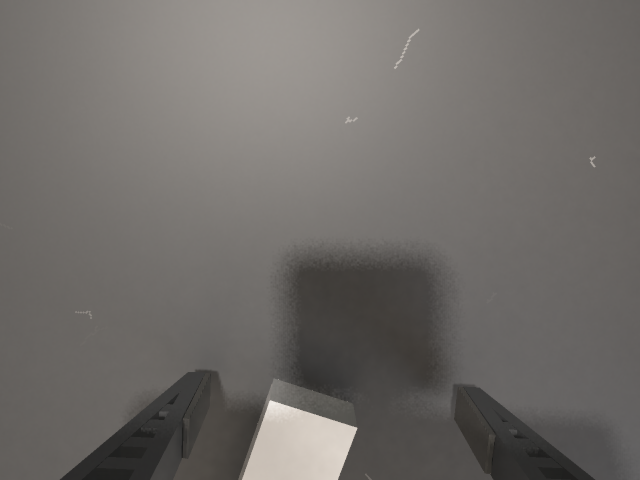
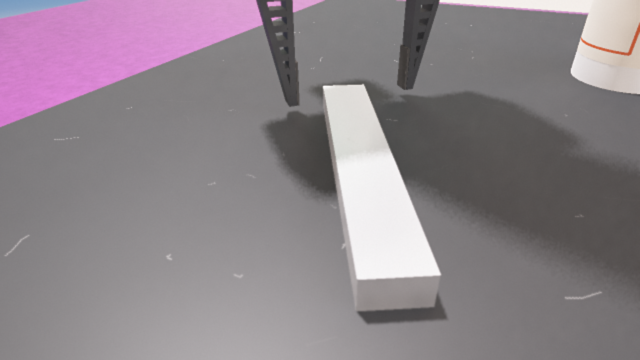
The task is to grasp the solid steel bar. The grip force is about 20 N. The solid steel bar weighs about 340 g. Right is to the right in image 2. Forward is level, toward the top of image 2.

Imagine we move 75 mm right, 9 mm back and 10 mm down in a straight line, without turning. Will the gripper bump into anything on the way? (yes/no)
yes
